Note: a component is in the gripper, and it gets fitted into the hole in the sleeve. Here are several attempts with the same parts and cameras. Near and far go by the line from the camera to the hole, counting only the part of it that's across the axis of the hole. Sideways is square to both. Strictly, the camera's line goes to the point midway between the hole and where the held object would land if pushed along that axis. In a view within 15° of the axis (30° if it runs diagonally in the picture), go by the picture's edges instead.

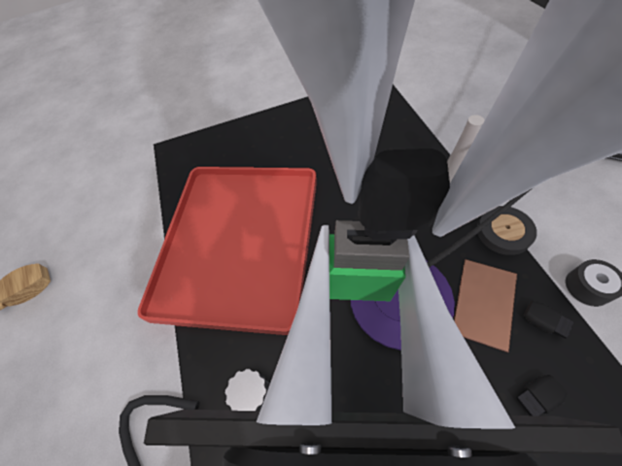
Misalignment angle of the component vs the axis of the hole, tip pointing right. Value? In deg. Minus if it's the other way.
3.1
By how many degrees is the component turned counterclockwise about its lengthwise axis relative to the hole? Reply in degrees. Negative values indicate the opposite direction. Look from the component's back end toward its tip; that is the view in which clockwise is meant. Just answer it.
2.3
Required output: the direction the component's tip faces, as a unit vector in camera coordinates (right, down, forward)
[0.06, 0.50, 0.86]

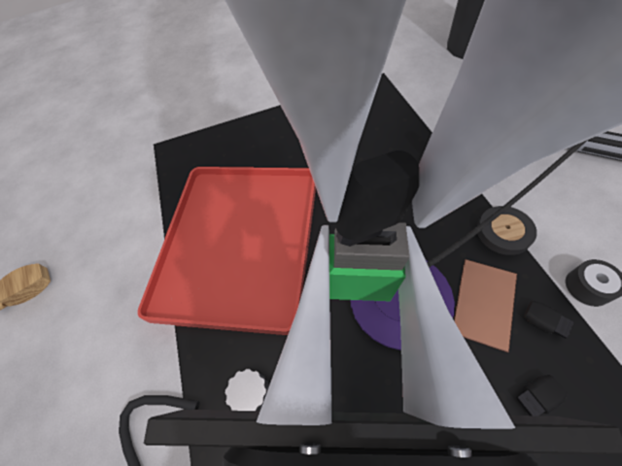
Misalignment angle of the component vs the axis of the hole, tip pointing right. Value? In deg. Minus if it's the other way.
-3.1
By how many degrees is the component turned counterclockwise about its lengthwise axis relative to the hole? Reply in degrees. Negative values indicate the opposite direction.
26.7
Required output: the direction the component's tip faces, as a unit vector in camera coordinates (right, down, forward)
[-0.05, 0.49, 0.87]

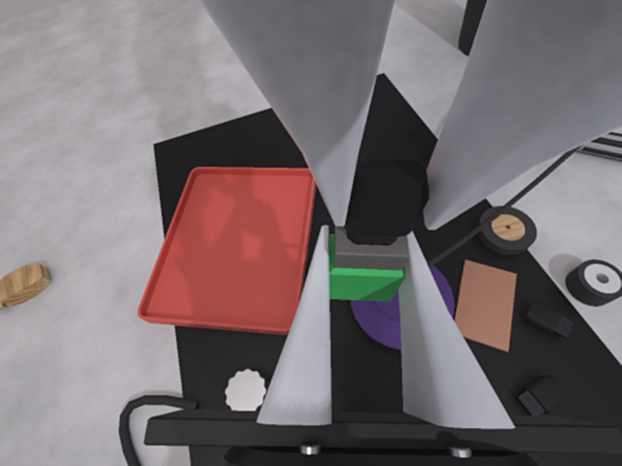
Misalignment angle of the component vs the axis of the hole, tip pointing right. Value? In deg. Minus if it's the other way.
0.0
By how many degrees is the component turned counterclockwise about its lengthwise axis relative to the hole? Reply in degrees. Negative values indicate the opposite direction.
0.0
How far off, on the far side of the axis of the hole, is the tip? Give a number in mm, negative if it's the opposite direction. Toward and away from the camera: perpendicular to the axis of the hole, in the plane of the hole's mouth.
0
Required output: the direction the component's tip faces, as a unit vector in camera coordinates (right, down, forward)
[0.01, 0.49, 0.87]

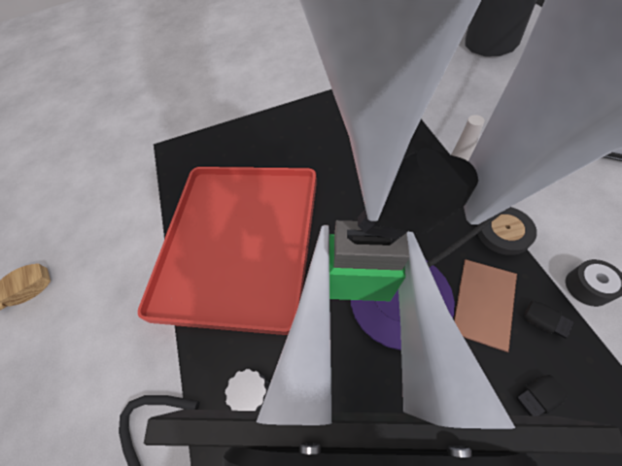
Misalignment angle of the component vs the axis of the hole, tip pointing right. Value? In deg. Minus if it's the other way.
-17.5
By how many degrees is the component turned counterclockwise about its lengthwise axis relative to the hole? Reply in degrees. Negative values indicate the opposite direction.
0.0
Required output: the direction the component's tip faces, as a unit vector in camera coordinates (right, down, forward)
[-0.30, 0.43, 0.85]

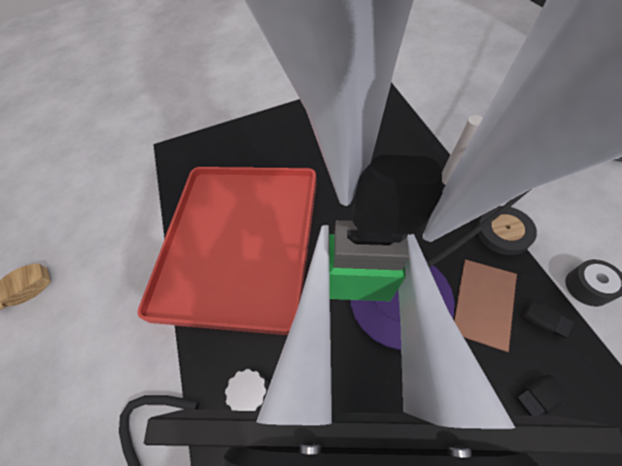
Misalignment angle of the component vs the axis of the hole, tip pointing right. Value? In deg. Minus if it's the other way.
0.0
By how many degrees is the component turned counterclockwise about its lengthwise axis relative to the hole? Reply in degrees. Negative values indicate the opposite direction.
-1.1
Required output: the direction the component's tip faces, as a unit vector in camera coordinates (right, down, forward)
[0.01, 0.49, 0.87]

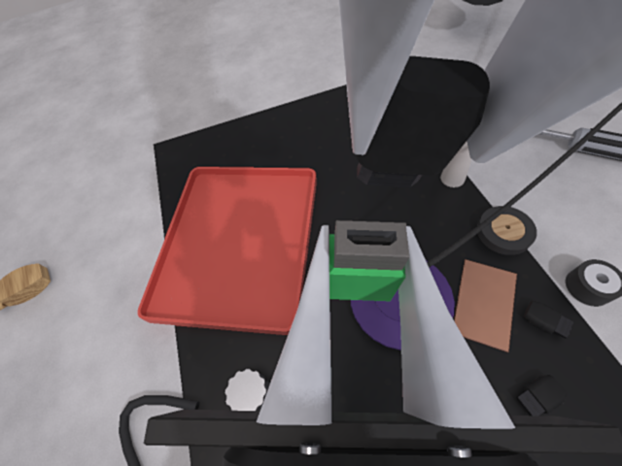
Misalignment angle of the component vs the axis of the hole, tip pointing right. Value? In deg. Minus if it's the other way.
-6.8
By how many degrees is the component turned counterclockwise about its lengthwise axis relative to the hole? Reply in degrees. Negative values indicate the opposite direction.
1.2
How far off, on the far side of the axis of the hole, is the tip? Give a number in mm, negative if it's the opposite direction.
2
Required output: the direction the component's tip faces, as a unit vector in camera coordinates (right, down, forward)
[-0.08, 0.39, 0.92]
